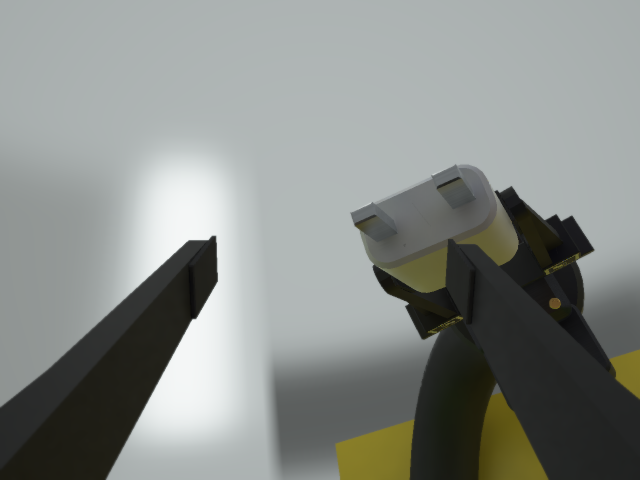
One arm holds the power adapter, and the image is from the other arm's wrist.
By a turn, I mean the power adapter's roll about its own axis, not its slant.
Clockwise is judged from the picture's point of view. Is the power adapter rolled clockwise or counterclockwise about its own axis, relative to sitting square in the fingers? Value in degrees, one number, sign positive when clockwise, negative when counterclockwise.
7
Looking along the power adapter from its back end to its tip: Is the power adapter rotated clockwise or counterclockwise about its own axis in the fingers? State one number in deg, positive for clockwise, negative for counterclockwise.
-7
